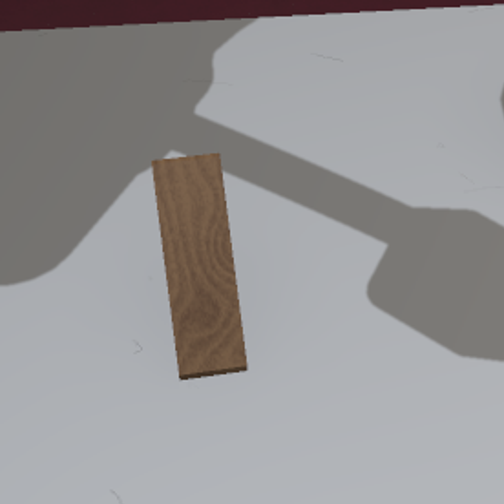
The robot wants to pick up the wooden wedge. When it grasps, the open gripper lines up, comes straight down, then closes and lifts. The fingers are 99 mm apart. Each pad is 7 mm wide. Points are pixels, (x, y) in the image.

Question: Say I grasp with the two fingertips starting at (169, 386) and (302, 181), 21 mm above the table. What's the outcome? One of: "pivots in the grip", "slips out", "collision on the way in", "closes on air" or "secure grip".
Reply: slips out
